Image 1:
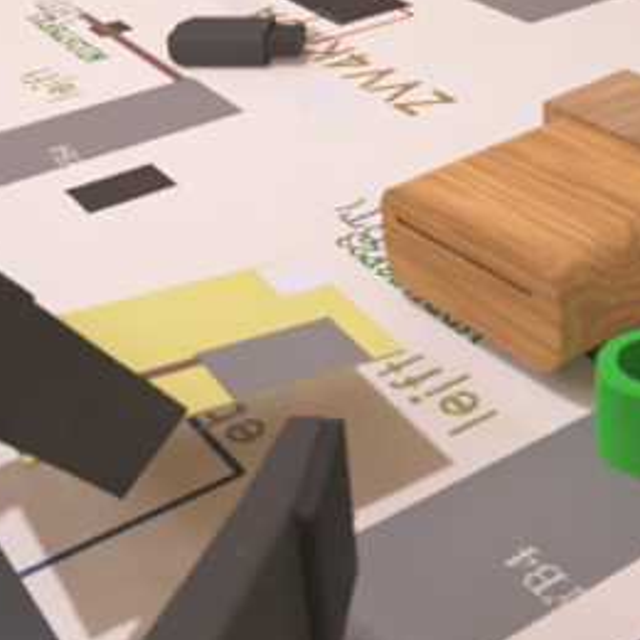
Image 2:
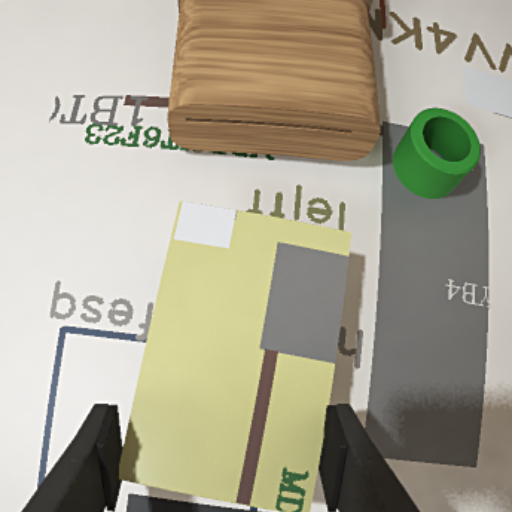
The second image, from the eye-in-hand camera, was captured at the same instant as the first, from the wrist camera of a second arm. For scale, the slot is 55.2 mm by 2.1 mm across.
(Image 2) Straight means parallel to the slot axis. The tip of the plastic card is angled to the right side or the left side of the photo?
It is angled to the right side.
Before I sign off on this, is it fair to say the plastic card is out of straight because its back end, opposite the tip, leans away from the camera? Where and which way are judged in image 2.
No
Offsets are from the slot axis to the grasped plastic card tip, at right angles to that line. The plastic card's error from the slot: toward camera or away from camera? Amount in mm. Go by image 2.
Toward camera, 1.2 mm.
